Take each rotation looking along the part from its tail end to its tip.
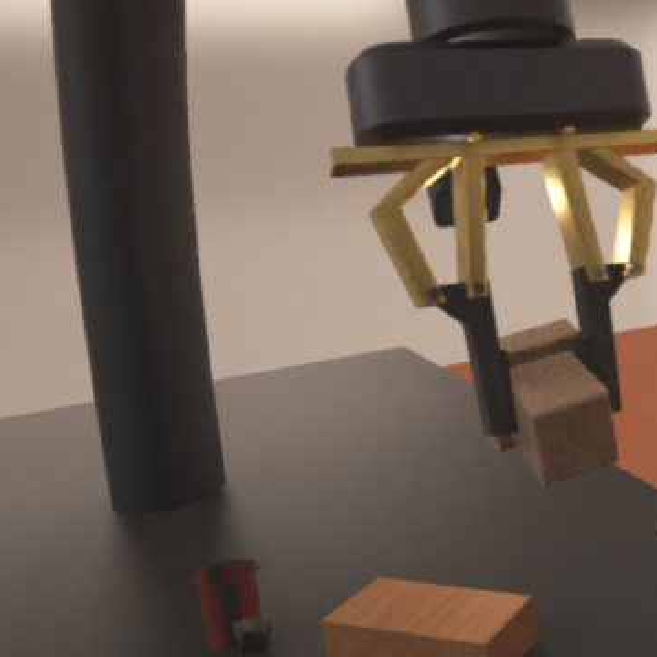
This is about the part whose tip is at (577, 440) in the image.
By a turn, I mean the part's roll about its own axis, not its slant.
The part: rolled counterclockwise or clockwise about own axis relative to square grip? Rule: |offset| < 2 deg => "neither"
Clockwise
